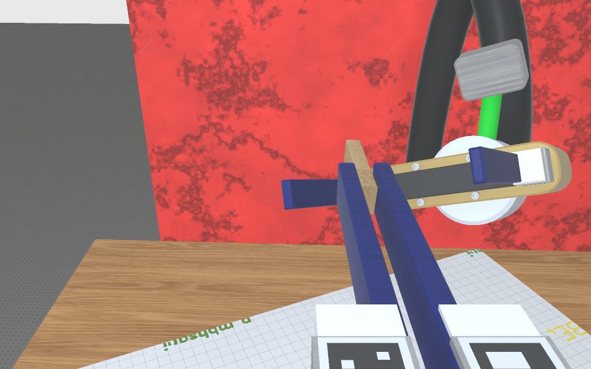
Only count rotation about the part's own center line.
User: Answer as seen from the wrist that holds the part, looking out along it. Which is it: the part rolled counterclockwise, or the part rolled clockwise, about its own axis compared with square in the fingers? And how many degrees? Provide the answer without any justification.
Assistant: Clockwise, 4 degrees

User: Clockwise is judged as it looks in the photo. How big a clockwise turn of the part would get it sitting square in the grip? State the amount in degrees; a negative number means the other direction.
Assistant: -4
